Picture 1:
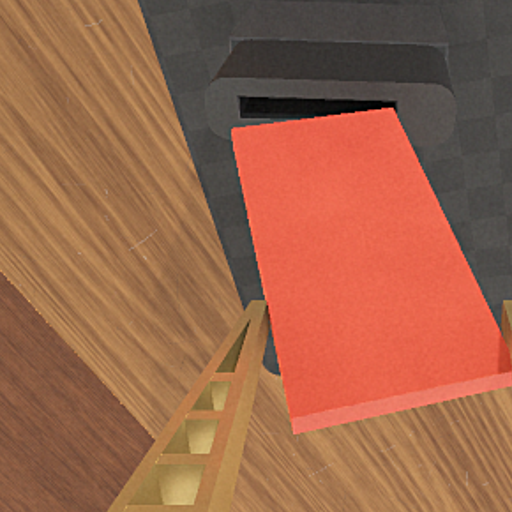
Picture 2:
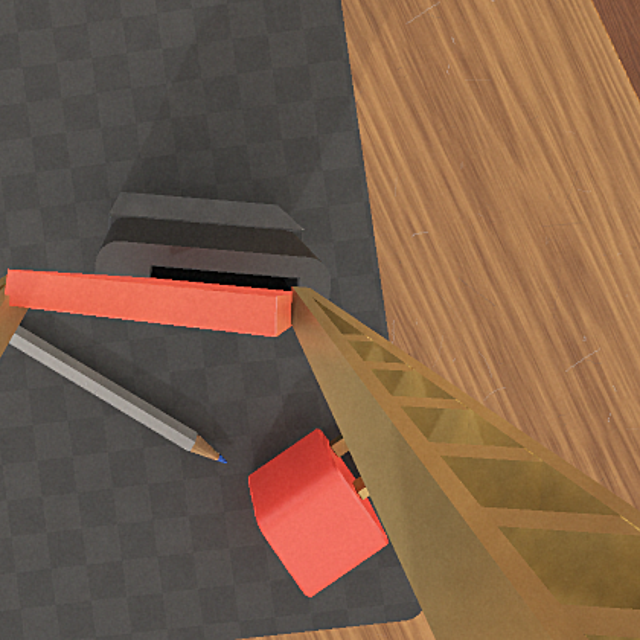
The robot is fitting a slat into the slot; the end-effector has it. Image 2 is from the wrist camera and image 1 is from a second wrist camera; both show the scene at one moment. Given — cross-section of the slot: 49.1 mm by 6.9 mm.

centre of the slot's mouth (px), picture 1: (317, 110)
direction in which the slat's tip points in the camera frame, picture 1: [-0.27, -0.70, 0.67]
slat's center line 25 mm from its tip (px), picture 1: (332, 179)
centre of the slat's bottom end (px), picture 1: (313, 126)
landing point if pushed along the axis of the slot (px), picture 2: (224, 283)

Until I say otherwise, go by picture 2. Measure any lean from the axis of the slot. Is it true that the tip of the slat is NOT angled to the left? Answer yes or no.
yes

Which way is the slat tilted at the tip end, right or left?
Right

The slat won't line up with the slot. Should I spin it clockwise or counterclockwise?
Spin it 2° clockwise.

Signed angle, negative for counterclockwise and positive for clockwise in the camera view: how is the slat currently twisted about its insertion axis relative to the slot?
-2°
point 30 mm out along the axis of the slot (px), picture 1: (308, 147)
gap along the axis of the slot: 13.6 mm
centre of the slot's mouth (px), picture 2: (224, 283)
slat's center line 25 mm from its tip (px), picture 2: (212, 296)
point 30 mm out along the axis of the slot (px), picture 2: (233, 313)
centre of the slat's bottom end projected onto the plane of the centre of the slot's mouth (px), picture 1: (317, 110)

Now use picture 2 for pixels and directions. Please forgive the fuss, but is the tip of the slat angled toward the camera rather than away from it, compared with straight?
No

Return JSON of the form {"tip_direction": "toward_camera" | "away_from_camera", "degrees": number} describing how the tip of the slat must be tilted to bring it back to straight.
{"tip_direction": "toward_camera", "degrees": 20}
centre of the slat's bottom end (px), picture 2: (227, 295)
